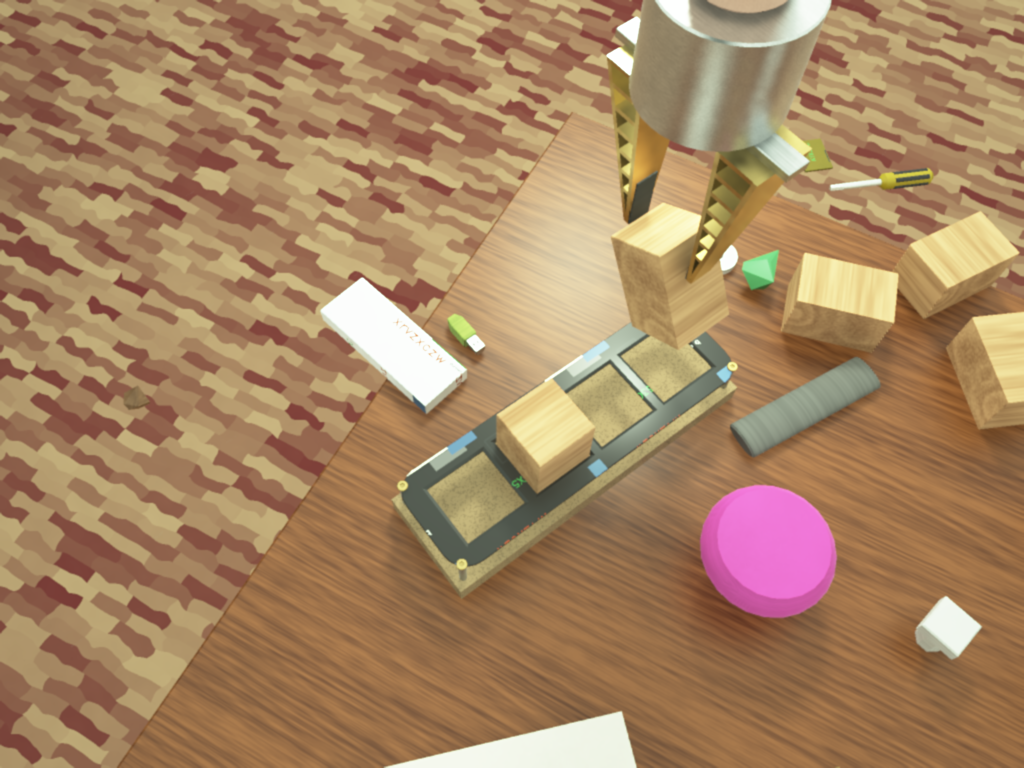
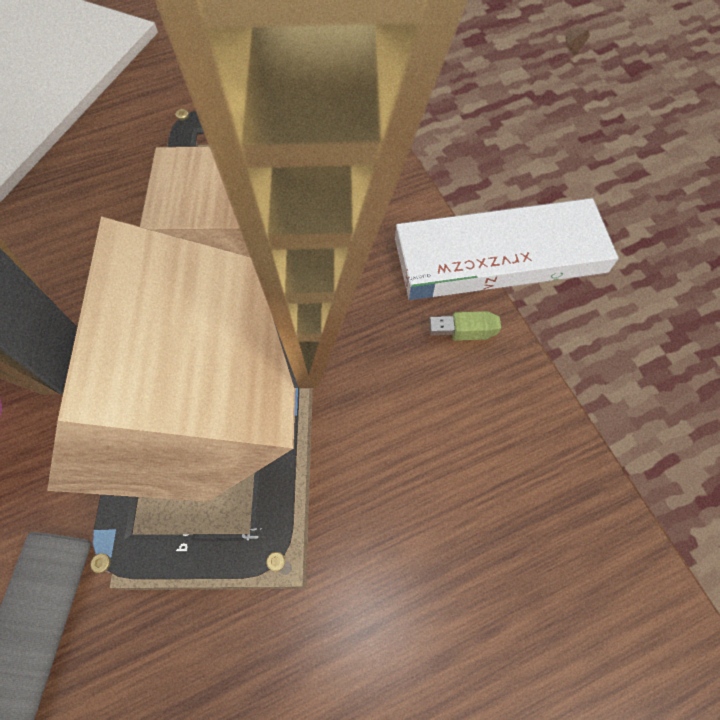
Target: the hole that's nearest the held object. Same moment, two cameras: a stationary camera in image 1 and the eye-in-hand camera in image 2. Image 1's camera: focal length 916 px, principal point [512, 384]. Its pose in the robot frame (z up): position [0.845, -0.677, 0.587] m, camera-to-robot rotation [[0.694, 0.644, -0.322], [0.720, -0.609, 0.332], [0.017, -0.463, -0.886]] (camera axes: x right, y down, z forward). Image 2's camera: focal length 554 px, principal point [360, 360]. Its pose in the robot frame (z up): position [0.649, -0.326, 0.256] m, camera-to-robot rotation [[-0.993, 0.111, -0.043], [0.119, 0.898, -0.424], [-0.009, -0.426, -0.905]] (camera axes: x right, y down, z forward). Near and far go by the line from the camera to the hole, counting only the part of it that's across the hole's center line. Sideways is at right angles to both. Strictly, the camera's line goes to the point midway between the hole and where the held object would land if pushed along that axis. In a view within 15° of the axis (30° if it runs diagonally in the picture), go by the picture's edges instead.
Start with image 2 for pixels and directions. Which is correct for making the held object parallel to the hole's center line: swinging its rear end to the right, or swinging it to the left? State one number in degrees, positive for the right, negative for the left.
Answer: -29
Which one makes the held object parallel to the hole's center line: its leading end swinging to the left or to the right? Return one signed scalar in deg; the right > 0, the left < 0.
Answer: +29
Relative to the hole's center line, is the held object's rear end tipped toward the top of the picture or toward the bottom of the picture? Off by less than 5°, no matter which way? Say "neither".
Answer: neither
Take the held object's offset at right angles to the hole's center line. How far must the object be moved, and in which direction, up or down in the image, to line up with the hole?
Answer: 2 mm down
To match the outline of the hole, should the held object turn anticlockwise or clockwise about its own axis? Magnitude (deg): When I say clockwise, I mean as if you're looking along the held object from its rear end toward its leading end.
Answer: 1° clockwise
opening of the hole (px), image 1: [666, 360]
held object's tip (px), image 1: [680, 321]
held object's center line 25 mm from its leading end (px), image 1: [673, 288]
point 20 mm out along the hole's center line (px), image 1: [671, 346]
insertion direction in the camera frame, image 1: [-0.02, 0.46, 0.89]
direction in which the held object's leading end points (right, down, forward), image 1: [0.27, 0.75, 0.60]
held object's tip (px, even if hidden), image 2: [143, 424]
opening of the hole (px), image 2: [196, 474]
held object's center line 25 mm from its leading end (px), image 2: [158, 398]
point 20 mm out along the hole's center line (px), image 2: [181, 461]
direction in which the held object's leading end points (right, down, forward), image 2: [-0.48, 0.37, 0.80]
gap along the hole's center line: 55 mm
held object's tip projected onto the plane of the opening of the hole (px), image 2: [194, 469]
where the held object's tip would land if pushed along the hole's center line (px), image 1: [665, 363]
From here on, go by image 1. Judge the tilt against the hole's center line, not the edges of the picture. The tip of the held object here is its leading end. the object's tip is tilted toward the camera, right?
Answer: yes
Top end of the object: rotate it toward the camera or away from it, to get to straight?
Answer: Toward
